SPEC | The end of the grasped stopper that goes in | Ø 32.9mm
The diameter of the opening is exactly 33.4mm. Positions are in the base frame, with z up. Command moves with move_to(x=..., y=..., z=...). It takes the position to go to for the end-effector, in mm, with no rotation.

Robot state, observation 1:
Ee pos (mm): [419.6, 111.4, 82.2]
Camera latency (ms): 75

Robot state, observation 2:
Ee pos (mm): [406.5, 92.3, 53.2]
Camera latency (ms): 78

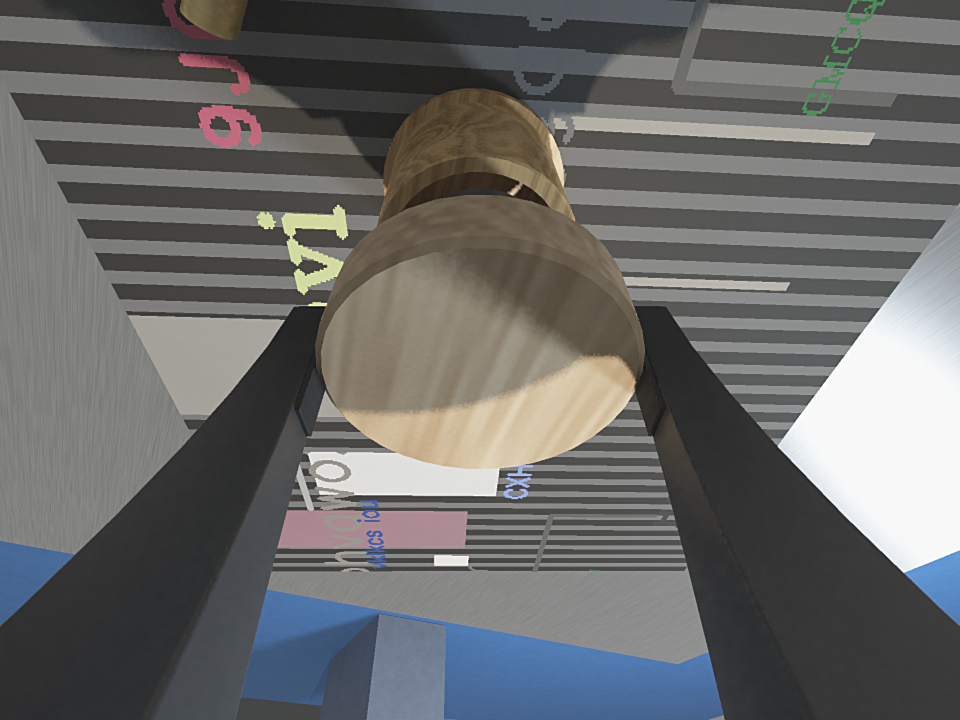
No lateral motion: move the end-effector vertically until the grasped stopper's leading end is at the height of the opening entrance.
move_to(x=406.5, y=92.3, z=50.9)
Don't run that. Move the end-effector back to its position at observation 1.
move_to(x=419.6, y=111.4, z=82.2)
